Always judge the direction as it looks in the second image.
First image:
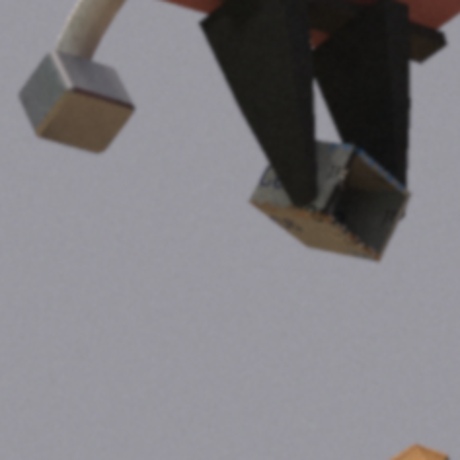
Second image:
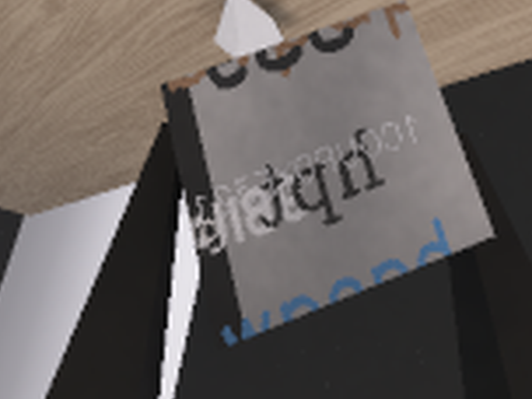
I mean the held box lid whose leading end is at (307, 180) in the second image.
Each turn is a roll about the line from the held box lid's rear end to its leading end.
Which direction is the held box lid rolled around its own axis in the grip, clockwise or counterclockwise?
counterclockwise
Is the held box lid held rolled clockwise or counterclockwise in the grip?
counterclockwise
